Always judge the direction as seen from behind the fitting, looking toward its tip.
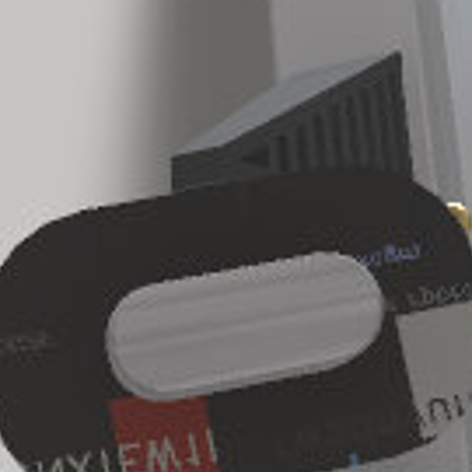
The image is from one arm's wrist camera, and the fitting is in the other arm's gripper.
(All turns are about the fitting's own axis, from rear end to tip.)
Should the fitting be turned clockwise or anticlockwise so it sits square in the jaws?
Anticlockwise
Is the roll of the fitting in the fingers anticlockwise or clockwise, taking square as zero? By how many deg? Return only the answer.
Clockwise, 7°
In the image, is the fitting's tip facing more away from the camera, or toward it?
Toward
